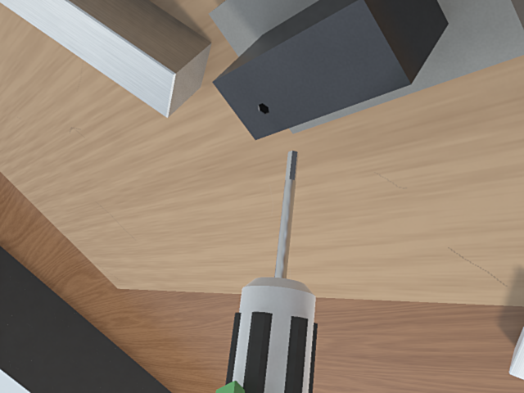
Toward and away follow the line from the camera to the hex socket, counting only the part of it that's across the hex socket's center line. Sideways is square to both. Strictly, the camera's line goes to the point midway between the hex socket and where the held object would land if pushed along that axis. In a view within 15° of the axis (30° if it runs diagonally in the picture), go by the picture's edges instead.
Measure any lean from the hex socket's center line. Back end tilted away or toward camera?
away
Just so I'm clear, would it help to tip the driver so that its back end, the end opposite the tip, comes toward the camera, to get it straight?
Yes
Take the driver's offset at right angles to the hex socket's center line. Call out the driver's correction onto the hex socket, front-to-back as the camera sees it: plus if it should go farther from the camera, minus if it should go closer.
-3.8 mm
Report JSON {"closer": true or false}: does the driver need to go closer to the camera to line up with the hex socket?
{"closer": true}
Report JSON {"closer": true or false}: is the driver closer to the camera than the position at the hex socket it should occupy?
{"closer": false}
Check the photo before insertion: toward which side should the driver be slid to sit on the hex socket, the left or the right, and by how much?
The left, 15.9 mm
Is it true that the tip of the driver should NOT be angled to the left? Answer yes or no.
yes
